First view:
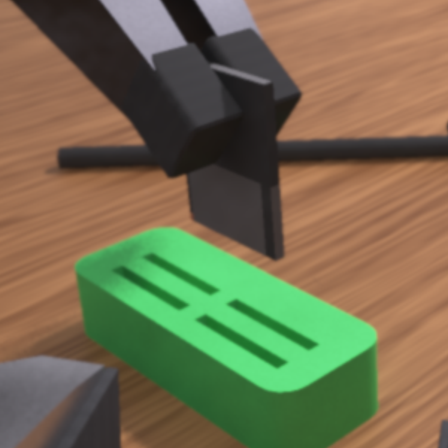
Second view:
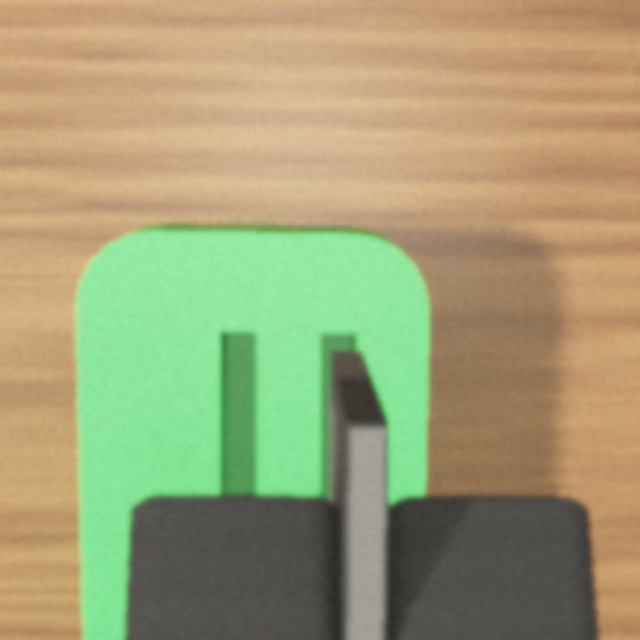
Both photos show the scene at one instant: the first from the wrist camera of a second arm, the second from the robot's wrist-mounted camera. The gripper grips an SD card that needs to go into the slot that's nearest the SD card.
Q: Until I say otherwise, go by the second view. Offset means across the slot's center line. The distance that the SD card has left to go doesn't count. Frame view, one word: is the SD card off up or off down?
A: up
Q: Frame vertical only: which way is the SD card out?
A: Toward the top
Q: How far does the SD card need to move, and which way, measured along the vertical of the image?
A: 1.5 mm toward the bottom
